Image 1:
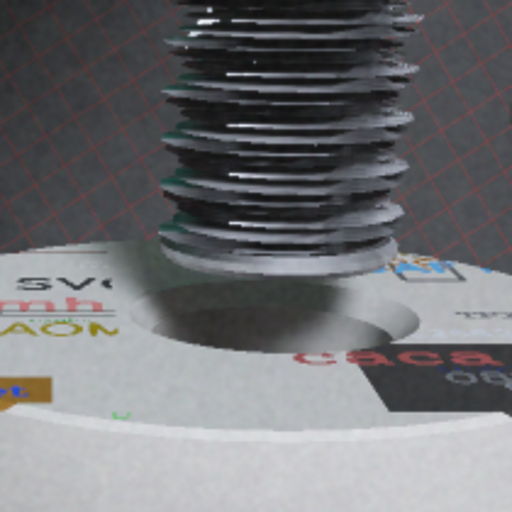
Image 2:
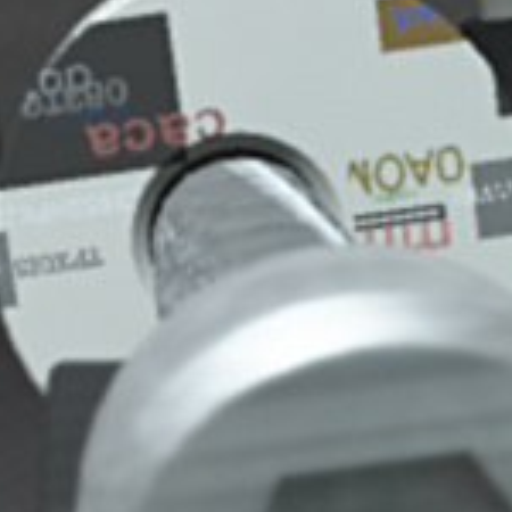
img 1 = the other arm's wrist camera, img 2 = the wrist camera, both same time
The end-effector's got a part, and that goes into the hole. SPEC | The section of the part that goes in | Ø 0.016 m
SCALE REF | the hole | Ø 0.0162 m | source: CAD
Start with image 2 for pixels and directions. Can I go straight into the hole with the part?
Yes. It's lined up and straight, so slide it straight in.

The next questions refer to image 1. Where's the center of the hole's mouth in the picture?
(272, 313)

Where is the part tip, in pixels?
(276, 255)

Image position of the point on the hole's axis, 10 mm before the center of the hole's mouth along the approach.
(283, 156)

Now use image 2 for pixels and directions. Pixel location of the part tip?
(240, 246)

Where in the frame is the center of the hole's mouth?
(238, 239)

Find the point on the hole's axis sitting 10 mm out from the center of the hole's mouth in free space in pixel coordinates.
(245, 255)

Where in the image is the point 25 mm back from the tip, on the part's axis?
(260, 293)

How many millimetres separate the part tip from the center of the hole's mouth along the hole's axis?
3.8 mm

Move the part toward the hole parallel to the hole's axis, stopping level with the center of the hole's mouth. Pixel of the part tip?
(238, 240)

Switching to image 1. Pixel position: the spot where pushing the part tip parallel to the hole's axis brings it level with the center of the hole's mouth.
(272, 313)
